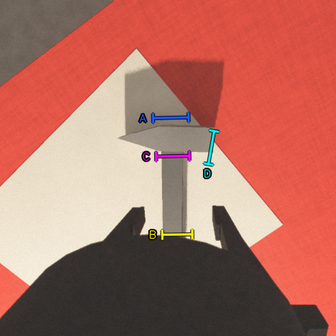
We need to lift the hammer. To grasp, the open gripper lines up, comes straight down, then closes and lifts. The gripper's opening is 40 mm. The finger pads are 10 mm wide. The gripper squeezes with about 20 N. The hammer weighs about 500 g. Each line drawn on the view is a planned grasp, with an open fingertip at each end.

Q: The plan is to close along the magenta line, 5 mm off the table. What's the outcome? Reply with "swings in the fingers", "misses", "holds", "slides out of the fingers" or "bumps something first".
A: holds
